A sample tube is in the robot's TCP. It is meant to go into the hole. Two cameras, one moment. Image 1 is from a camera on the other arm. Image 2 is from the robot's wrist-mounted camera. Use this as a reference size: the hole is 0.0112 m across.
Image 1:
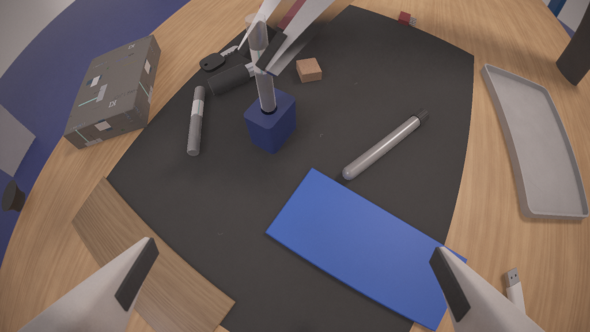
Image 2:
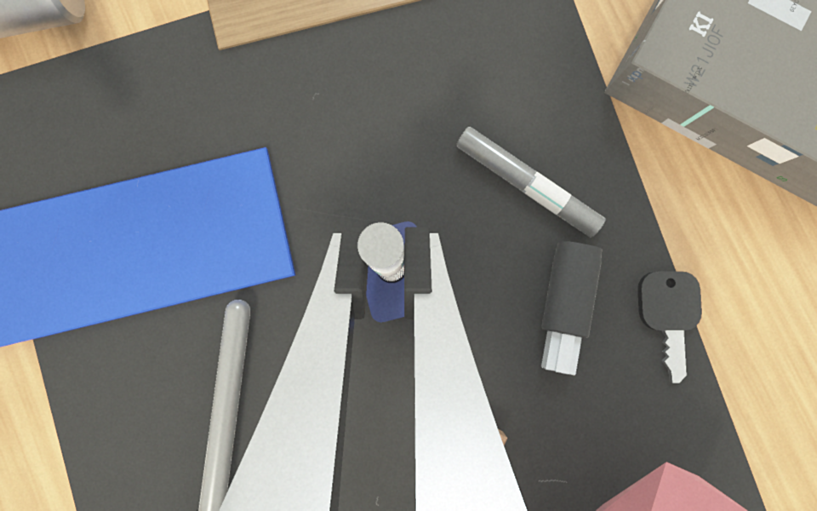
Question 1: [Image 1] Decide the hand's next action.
It's lined up and straight, so guide it straight in.
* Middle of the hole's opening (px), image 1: x=269, y=108
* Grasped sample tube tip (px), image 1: x=268, y=106
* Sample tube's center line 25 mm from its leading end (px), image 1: x=264, y=79
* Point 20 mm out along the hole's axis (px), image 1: x=265, y=87
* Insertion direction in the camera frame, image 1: [0.02, 0.45, 0.89]
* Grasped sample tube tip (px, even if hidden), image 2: x=391, y=267
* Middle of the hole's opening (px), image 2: x=391, y=267
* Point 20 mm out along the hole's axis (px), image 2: x=389, y=263
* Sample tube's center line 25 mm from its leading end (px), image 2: x=388, y=261
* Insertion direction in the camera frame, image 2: [0.00, 0.09, 1.00]
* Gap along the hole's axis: 1.8 mm
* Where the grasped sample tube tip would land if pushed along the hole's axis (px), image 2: x=391, y=267
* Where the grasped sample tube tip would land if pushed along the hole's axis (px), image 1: x=269, y=108
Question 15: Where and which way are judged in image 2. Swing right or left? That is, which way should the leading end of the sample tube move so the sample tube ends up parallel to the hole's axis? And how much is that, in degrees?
0°
